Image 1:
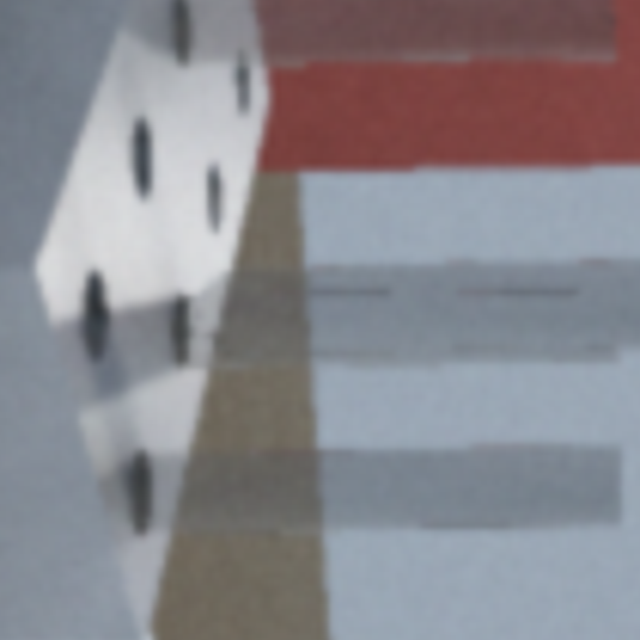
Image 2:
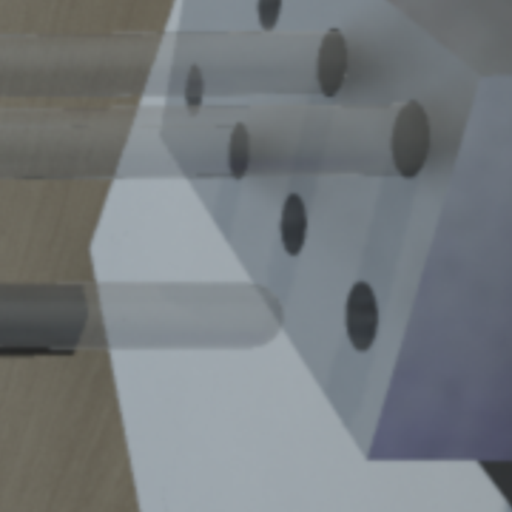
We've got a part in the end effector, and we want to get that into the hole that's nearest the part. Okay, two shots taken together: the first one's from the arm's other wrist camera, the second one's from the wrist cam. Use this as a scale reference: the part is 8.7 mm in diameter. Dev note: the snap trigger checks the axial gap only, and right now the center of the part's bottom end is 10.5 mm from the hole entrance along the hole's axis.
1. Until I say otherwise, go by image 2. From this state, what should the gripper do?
It's lined up and straight, so slide it straight in.
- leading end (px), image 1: [200, 312]
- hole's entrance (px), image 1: [95, 315]
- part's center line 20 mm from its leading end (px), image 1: [400, 308]
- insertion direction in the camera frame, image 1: [-1.00, 0.02, 0.02]
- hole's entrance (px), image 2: [361, 316]
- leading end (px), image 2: [280, 315]
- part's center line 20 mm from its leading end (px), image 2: [129, 315]
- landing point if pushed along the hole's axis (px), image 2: [360, 315]
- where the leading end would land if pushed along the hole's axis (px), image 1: [95, 314]
